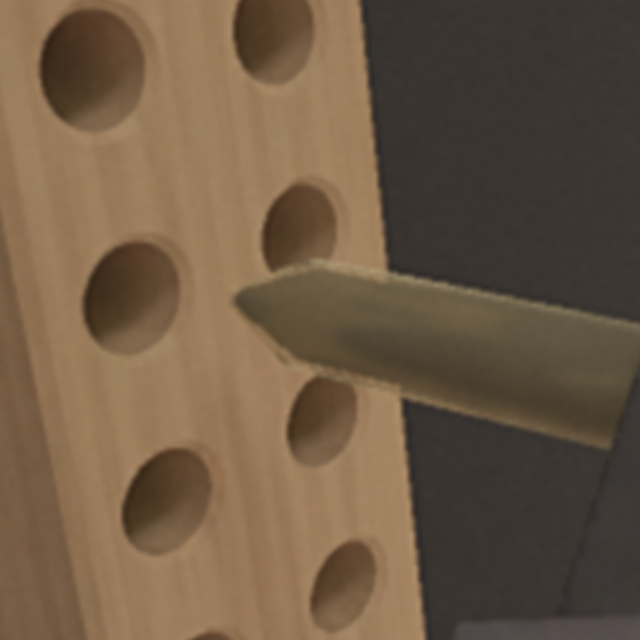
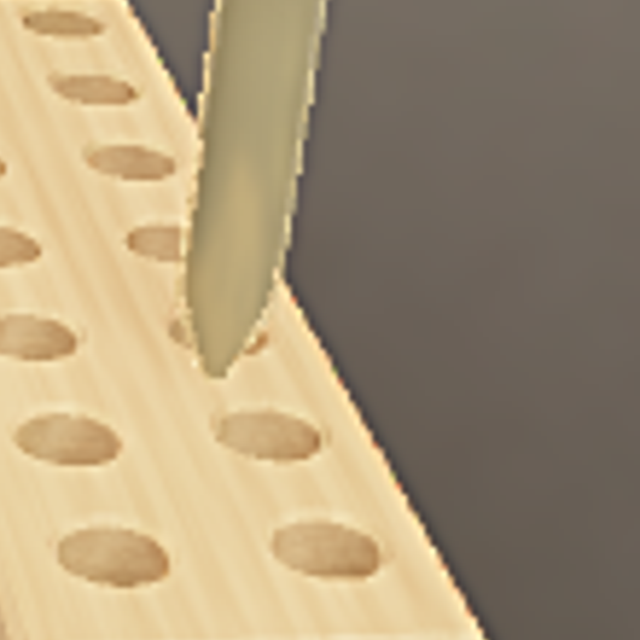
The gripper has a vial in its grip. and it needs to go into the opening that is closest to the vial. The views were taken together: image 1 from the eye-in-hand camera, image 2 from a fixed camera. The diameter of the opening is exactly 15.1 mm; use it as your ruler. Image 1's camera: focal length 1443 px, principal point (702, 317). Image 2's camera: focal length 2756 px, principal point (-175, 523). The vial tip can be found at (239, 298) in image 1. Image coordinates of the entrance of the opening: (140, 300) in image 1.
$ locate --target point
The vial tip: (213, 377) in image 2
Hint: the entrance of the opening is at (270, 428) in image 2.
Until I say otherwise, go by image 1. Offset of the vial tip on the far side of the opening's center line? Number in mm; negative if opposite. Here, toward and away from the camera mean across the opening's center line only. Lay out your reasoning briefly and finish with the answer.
Image 1: tip at (239, 298), opening at (140, 300)
Image 2: tip at (213, 377), opening at (270, 428)
Let g be the gap along the axis, d the offset away from image 1's camera, and s the offset downward in image 1
s ≈ -3.2 mm
In image 1 it looks 11.7 mm out along the axis: 0.65 g + 0.76 d + 0.01 s = 11.7
In image 2 it looks -9.0 mm across the axis (right is positive): -0.99 d + 0.16 s = -9.0
Solving: g = 8.0 mm, d = 8.6 mm
Answer: 8.6
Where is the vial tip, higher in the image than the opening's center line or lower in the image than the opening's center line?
higher
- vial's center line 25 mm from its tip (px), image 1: (382, 331)
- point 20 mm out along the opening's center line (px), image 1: (251, 327)
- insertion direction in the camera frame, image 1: [-0.86, -0.17, 0.48]
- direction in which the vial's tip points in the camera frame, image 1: [-0.86, -0.17, 0.48]
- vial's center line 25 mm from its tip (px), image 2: (237, 220)
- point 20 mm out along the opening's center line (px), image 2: (290, 306)
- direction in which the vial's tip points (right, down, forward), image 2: [-0.05, 0.84, 0.55]
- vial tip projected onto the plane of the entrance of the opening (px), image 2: (206, 425)
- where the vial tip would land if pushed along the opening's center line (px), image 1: (197, 288)
